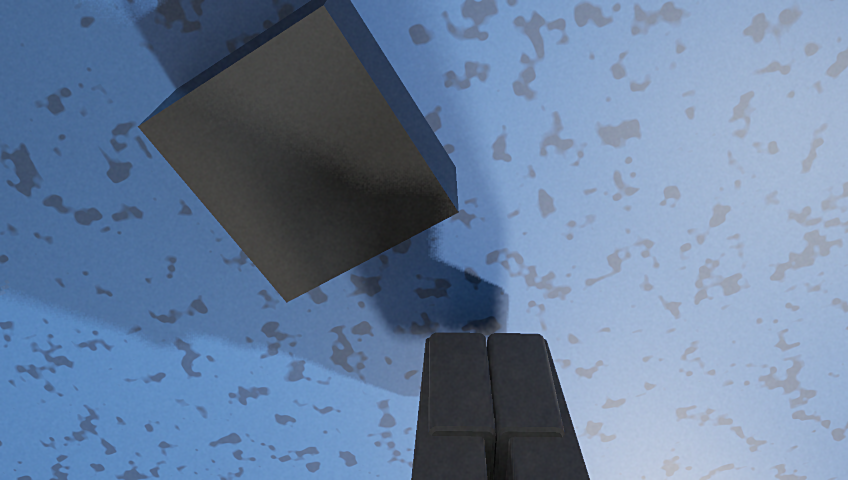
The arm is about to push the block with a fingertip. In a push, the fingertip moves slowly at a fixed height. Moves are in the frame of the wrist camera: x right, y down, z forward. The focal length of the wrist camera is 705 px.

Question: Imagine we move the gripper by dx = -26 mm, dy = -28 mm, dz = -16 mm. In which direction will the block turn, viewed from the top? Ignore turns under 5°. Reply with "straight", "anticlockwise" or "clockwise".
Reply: clockwise
